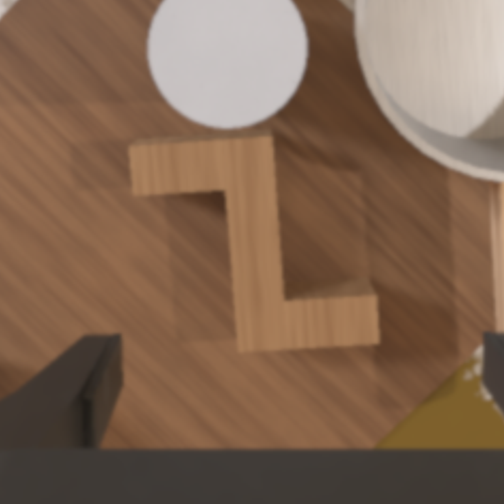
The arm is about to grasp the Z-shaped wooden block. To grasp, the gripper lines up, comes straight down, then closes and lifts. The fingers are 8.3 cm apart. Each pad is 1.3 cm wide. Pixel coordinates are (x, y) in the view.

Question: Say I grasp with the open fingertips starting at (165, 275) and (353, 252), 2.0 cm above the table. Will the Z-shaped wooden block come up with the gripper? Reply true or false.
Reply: true
